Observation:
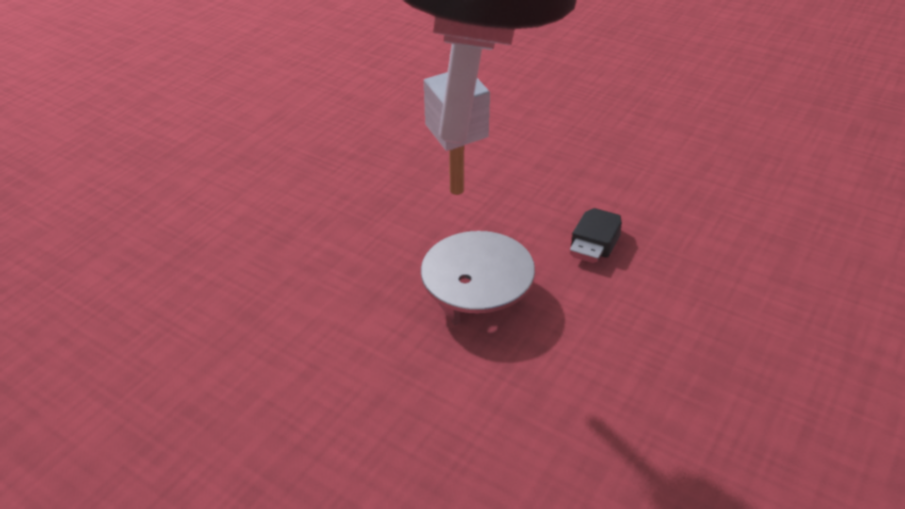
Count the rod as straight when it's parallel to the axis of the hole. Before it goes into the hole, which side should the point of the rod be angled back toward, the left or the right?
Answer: It should be angled back toward the right.
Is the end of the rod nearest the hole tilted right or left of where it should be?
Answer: left
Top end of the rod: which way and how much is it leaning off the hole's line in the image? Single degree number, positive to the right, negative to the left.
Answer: 2°
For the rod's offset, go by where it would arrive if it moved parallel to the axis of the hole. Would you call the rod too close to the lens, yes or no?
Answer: Yes
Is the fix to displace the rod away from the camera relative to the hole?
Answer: Yes
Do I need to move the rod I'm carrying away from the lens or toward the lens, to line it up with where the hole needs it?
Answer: I need to move it away from the lens.
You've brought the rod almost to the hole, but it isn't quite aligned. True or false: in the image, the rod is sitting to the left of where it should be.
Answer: True
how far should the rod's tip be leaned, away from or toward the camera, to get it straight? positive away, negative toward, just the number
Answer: -5°
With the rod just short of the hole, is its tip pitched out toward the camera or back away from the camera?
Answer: Back away from the camera
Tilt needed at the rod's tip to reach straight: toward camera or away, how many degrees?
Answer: Toward, 5°
